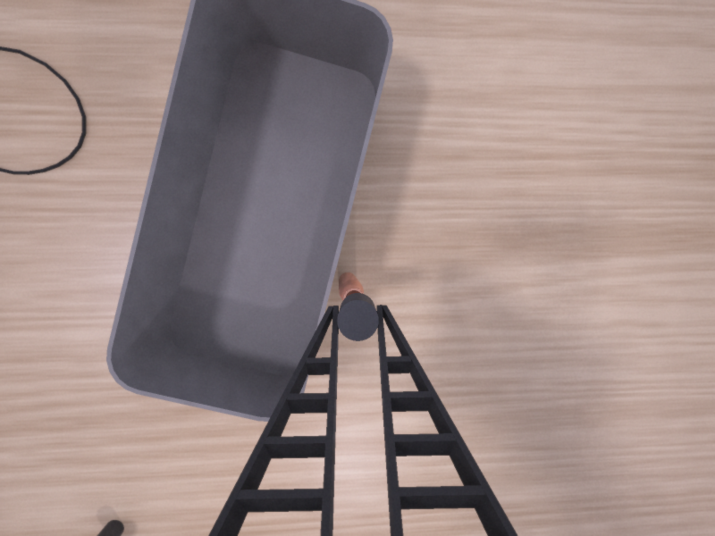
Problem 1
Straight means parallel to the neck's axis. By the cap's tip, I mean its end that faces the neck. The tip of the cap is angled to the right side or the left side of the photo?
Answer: It is angled to the right side.
